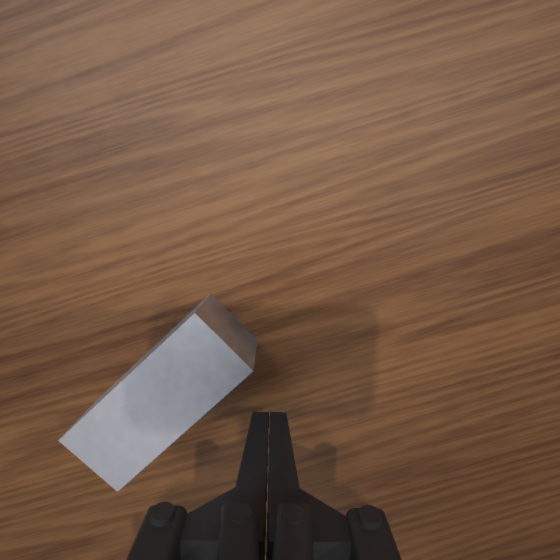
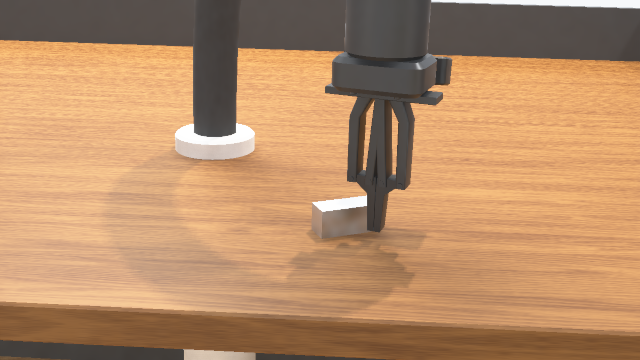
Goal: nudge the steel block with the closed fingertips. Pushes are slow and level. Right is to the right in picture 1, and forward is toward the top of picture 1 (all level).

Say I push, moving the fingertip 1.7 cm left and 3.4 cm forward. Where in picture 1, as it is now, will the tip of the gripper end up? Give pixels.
(211, 328)

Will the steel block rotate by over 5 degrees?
Yes
